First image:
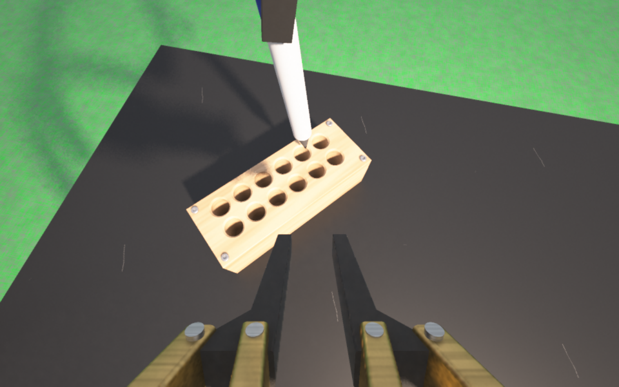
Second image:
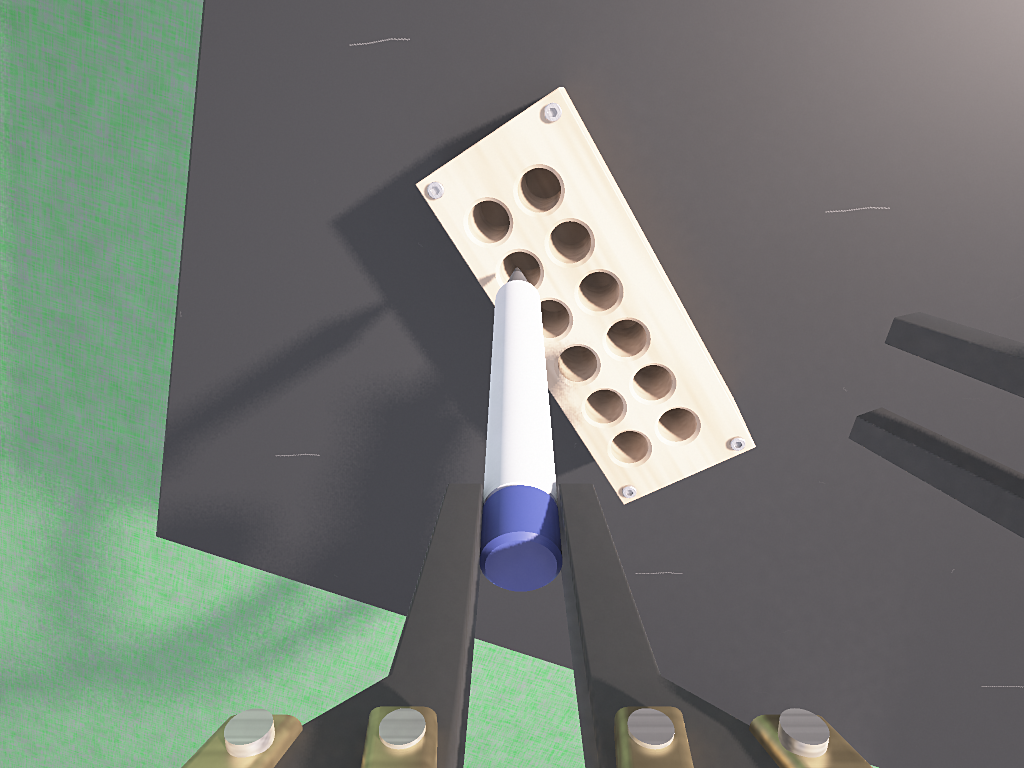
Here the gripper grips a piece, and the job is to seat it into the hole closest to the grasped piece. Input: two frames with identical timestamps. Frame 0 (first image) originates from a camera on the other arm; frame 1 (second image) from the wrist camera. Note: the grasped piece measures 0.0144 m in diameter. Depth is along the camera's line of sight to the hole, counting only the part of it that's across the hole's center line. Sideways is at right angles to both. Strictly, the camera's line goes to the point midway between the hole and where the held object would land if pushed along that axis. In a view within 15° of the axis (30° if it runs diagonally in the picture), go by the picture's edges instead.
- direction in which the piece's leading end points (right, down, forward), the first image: [0.08, 0.27, 0.96]
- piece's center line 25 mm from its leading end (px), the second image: [517, 297]
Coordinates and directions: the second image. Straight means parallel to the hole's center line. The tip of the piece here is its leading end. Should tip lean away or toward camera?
away
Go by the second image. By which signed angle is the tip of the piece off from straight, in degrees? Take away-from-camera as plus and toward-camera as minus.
-4°
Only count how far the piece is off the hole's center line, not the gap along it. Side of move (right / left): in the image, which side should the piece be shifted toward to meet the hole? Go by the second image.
Right
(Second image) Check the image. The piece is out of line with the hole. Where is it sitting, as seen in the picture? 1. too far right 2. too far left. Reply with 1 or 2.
2
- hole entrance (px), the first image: [301, 153]
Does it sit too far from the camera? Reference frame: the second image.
No.
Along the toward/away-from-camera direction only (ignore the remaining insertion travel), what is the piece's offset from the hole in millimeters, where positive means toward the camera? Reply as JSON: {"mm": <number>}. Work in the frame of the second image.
{"mm": 3.2}
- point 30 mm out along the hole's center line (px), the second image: [510, 297]
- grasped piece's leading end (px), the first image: [305, 148]
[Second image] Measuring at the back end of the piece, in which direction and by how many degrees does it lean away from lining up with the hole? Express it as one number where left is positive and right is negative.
-8°
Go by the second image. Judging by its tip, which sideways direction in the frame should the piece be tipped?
Right
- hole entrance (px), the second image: [519, 273]
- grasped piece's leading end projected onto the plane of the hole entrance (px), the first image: [305, 152]
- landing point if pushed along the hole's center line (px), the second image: [519, 263]
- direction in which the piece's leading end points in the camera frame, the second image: [0.00, -0.51, 0.86]
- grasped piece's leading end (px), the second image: [517, 269]
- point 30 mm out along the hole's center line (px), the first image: [301, 133]
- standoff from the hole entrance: 8.0 mm
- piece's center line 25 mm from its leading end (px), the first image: [302, 134]
